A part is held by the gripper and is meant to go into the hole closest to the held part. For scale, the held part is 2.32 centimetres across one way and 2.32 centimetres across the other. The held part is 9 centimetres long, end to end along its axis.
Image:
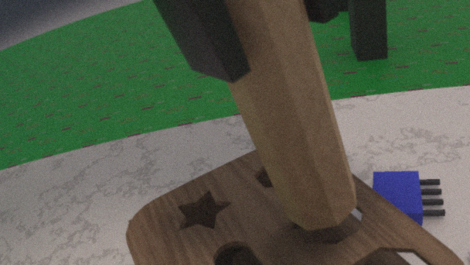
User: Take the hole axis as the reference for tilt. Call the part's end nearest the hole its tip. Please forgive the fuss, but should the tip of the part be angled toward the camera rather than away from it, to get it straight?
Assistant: Yes
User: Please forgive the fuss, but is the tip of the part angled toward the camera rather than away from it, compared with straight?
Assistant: No
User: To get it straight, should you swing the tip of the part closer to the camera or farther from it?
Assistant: closer
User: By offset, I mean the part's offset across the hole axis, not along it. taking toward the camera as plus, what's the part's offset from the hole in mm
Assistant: +1.2 mm
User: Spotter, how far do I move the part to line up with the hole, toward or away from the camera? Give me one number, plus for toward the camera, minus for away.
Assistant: -1.2 mm
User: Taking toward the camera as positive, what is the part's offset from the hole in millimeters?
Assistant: 1.2 mm
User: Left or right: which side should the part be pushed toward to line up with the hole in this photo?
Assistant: right
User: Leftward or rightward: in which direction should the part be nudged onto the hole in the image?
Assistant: Rightward
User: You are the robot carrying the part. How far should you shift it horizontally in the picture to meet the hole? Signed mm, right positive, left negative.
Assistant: +0.6 mm
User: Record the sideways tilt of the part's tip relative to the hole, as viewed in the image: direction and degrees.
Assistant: Right, 8°
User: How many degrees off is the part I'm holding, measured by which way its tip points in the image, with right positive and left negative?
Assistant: 8°
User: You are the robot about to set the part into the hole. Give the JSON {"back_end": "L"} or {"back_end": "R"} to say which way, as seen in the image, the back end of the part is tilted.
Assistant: {"back_end": "L"}
